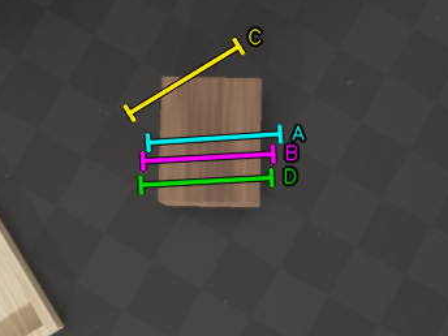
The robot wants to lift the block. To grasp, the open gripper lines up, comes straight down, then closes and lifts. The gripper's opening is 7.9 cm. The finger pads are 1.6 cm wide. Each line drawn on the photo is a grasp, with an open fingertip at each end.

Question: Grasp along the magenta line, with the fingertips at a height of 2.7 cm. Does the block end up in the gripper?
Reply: Yes.
